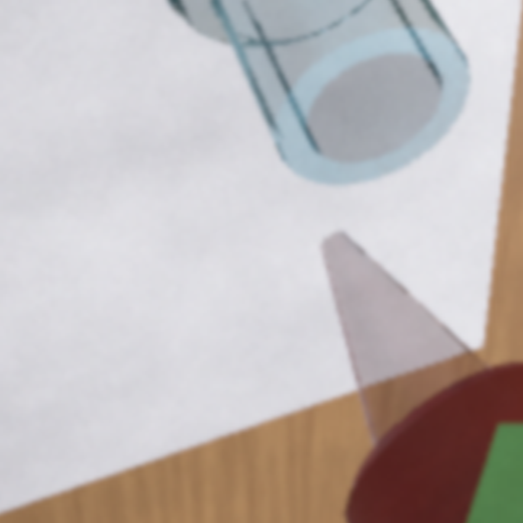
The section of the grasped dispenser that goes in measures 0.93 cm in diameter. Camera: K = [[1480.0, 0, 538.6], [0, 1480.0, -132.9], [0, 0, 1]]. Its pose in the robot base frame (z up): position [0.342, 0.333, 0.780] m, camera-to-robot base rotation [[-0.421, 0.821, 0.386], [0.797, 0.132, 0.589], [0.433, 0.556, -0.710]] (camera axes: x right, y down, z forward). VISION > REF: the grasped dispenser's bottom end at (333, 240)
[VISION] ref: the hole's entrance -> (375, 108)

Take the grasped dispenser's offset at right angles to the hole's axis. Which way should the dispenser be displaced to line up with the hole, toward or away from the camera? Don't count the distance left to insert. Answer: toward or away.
away
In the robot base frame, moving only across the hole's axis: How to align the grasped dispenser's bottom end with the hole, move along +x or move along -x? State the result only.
-x
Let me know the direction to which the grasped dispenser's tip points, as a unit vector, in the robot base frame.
[-0.04, -0.16, -0.99]
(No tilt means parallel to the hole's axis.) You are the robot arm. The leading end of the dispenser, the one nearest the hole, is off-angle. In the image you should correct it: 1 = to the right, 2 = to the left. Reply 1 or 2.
1
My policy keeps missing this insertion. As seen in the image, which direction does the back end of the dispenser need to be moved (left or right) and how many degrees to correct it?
Left, 5 degrees
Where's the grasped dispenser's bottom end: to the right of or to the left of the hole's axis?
Left
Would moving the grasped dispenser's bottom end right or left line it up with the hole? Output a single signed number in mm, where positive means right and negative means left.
+6.5
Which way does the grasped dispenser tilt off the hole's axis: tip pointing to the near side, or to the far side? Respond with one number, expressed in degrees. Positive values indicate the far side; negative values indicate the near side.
-8
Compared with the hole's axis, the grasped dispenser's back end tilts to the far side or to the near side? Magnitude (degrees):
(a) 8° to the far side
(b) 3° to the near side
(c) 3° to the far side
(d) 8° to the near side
a
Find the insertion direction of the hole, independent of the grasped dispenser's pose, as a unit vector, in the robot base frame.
[0.00, 0.00, -1.00]
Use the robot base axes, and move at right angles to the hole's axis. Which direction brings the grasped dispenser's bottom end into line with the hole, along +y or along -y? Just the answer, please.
+y
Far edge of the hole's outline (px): (394, 151)
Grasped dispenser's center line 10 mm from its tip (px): (405, 362)
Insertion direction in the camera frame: [-0.43, -0.56, 0.71]
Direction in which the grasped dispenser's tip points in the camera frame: [-0.53, -0.60, 0.59]
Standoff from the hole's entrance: 10.2 mm
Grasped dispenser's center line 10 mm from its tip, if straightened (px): (387, 361)
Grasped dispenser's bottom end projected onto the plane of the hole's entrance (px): (284, 135)
